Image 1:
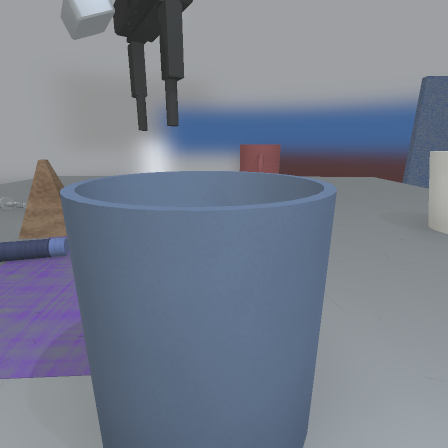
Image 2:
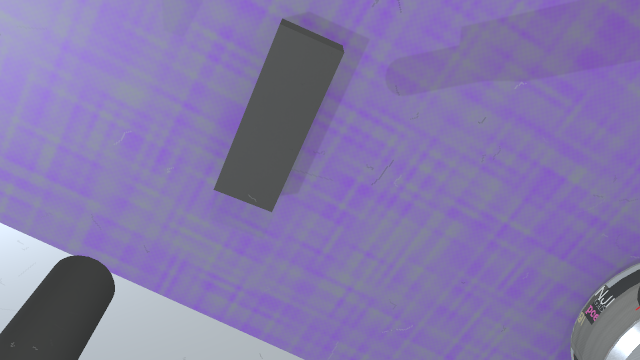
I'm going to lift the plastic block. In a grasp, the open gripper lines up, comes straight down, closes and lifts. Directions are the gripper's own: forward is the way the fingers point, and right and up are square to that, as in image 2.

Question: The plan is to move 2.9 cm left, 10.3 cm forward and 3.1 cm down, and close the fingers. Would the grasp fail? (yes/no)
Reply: yes

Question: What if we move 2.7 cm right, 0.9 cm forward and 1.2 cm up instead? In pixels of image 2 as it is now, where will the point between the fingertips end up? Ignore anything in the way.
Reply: (502, 216)

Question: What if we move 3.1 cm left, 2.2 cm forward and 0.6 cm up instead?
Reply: (237, 207)

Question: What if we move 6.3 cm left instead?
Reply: (66, 281)

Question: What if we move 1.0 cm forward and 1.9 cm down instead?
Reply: (368, 328)
